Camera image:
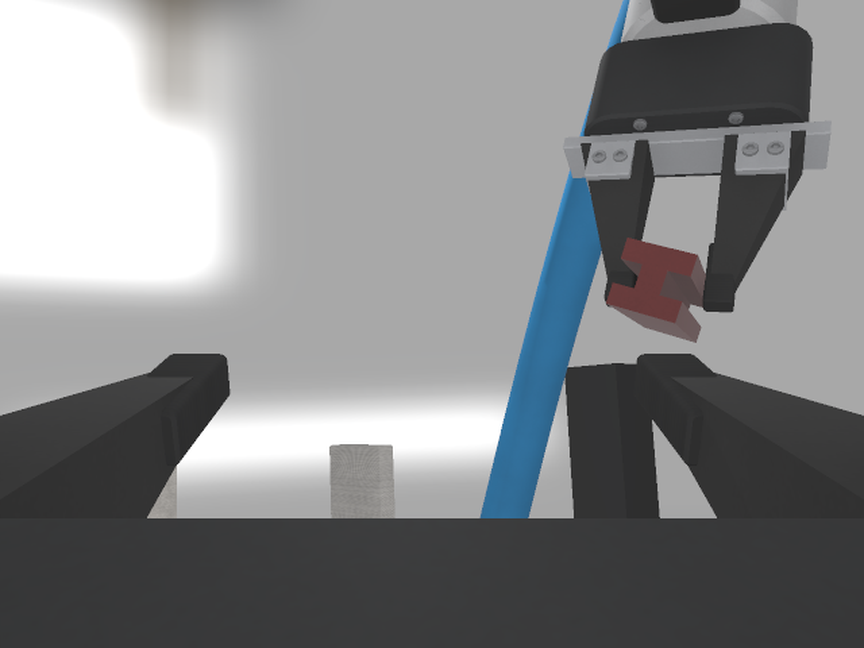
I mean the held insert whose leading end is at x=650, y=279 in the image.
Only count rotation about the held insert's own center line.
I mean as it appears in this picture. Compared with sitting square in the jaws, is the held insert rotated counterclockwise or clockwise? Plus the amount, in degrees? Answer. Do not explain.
13 degrees clockwise
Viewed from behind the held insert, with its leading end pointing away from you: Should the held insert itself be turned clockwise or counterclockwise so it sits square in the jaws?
Clockwise
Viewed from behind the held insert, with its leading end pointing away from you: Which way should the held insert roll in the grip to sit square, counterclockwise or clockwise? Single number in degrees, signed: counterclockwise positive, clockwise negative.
-13
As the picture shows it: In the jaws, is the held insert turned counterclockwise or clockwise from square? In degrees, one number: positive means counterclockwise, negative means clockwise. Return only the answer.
-13
